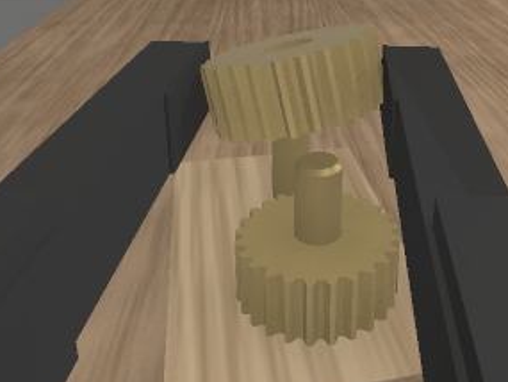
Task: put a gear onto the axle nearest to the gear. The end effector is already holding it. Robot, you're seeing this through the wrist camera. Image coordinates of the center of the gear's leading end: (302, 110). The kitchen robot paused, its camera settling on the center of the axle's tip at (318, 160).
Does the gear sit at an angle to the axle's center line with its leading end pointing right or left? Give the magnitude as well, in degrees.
Right, 12°
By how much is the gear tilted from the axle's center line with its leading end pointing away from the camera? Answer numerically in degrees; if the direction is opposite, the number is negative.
-8
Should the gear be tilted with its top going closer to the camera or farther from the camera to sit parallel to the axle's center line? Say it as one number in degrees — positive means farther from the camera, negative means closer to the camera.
-8
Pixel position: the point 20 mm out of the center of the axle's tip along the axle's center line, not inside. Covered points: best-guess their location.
(319, 91)
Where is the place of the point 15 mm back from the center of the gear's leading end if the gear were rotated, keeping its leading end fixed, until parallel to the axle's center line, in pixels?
(302, 57)
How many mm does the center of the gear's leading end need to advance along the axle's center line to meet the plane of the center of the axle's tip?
14 mm
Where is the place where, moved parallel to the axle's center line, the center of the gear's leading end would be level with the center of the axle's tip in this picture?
(302, 157)
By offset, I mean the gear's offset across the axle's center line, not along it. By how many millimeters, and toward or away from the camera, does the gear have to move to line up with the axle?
2 mm toward the camera.
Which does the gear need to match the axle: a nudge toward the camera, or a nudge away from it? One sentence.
It needs a nudge toward the camera.
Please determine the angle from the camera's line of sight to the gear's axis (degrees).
76°
